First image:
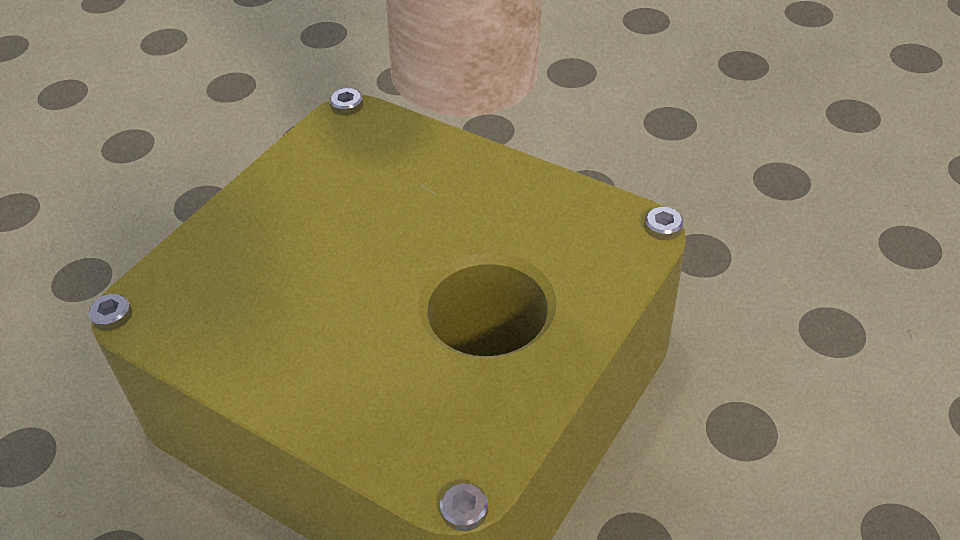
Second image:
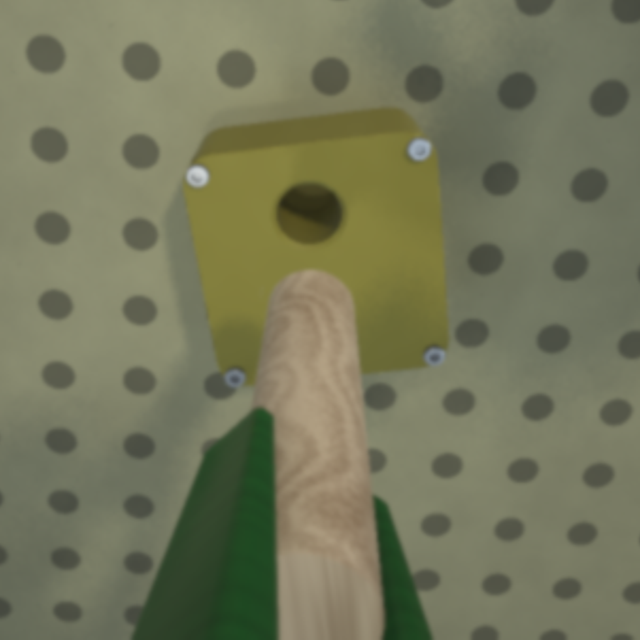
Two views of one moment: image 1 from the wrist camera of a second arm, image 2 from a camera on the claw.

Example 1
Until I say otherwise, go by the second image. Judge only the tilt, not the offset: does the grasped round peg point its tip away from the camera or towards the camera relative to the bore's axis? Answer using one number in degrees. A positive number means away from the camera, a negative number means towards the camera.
2
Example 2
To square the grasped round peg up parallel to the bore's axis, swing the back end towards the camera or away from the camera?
away
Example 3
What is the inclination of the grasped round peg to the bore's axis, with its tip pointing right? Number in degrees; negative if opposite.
2
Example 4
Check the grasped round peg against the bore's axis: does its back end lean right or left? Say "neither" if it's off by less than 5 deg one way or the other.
neither
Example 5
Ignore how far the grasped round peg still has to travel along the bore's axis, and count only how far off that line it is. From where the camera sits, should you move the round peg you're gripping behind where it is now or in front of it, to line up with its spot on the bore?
In front
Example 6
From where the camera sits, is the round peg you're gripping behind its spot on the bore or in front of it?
Behind
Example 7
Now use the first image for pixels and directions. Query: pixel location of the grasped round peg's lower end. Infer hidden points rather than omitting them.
(464, 71)
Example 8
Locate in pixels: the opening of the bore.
(487, 302)
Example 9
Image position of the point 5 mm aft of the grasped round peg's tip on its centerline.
(464, 39)
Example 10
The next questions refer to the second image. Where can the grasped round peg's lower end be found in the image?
(311, 309)
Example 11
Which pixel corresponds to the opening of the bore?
(309, 216)
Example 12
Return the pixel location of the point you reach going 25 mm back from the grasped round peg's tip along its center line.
(308, 381)
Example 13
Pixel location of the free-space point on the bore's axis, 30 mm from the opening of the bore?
(311, 266)
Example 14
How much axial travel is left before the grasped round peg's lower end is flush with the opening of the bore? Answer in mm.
45 mm
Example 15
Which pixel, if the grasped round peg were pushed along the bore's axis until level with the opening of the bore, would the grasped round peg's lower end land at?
(307, 223)
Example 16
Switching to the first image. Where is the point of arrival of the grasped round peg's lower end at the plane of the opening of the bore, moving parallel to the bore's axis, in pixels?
(477, 294)
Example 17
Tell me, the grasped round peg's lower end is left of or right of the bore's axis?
left
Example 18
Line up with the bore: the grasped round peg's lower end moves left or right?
right
